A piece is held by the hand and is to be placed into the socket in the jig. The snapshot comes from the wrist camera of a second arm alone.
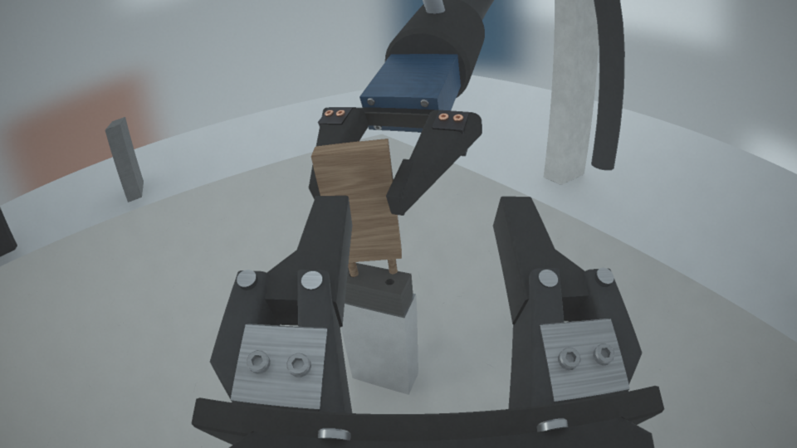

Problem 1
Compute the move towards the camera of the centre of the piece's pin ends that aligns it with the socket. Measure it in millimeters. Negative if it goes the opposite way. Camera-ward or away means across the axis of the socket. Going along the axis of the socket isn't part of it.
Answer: +3
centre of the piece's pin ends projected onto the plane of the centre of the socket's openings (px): (374, 274)
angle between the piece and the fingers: 77°
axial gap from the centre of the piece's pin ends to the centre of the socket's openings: 1 mm

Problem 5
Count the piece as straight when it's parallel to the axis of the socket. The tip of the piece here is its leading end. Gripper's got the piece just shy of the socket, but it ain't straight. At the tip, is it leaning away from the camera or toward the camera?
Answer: Away

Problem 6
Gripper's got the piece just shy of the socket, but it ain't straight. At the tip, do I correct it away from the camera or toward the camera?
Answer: Toward
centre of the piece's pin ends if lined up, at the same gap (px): (371, 277)

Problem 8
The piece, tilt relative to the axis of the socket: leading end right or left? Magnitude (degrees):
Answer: 1° right

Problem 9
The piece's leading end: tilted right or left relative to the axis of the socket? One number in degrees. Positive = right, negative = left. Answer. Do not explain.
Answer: +1
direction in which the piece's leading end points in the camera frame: [0.10, 0.78, 0.62]
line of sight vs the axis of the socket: 47°
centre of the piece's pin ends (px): (373, 273)
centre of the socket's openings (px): (371, 278)

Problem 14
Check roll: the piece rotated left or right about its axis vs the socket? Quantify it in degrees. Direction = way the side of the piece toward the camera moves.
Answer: 21° right

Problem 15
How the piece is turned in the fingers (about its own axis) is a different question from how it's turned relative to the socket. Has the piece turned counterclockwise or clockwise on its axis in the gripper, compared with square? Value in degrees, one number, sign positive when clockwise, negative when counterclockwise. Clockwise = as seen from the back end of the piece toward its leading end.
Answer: -21
